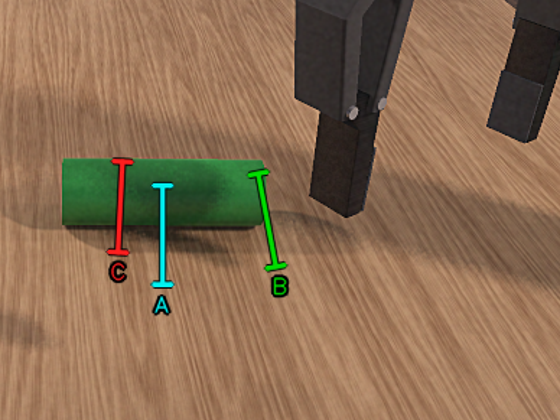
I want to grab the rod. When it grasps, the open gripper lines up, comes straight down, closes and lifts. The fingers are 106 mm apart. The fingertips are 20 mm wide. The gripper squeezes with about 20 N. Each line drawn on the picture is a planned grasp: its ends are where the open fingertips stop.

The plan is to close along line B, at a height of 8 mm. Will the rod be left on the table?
No
